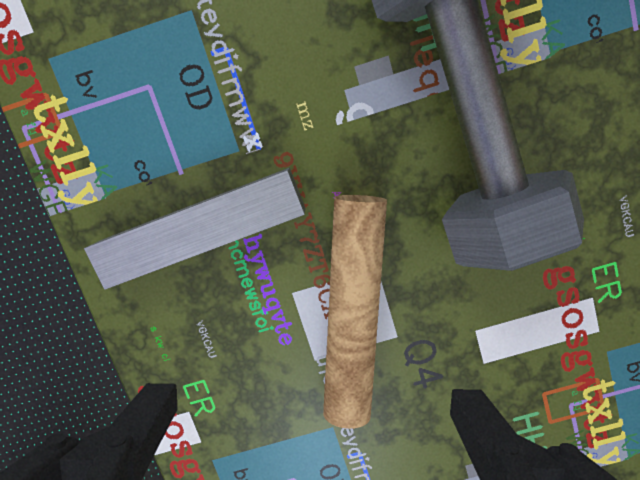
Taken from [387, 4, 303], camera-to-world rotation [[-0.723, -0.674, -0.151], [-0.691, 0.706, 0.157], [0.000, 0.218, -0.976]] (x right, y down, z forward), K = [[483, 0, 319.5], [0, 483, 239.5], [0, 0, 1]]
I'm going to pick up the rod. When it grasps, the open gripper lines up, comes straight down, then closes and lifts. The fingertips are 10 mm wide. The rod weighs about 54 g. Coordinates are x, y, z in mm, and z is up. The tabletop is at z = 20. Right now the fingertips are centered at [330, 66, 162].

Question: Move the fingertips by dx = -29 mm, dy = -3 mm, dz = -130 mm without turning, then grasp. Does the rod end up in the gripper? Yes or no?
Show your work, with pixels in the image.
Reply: Open fingertips: [281, 306] and [430, 309]
Their height above the table: 12 mm
Way in: clear.
The fingers overlap it by 17 mm from their tips.
Width at the pads: 28 mm
Once gripped, the pads press on it head-on.
Weight: about 54 g
Center of mass: [353, 311], 2 mm horizontally from the middle of where it's gripped
The pads can hold that.
Answer: Yes

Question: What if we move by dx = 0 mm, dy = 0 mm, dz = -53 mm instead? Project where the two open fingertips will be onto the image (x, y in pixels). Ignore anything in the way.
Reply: [212, 330] and [418, 335]

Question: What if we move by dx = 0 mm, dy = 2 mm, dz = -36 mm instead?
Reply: [199, 353] and [422, 357]

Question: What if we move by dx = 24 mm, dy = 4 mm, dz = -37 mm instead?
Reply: [149, 314] and [374, 319]

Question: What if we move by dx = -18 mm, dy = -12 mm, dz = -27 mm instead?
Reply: [254, 367] and [486, 372]

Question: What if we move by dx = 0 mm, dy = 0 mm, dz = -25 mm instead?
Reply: [196, 361] and [433, 366]

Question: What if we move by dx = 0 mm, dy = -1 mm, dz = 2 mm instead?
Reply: [177, 398] and [454, 404]
